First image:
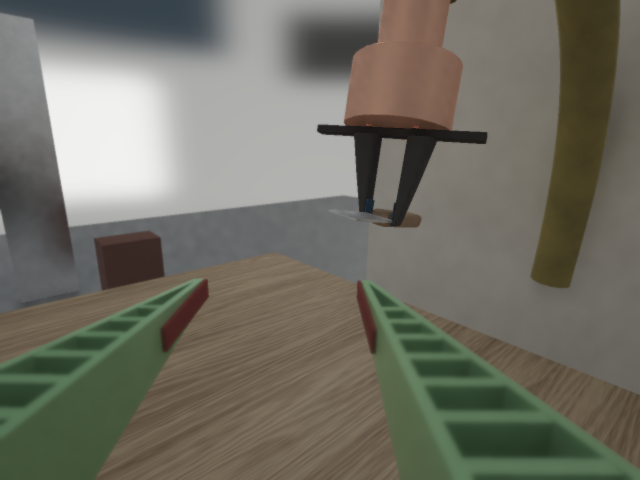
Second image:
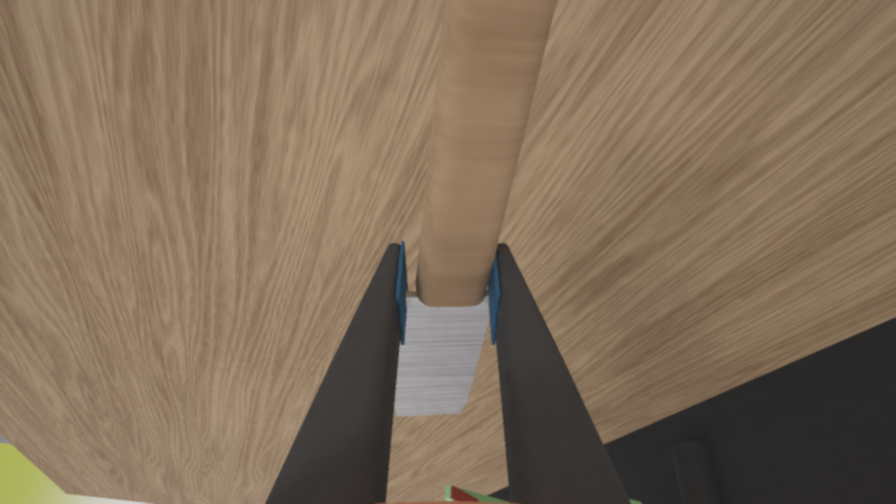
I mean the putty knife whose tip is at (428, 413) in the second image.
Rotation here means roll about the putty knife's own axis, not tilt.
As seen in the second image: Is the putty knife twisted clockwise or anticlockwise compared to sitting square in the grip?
Anticlockwise
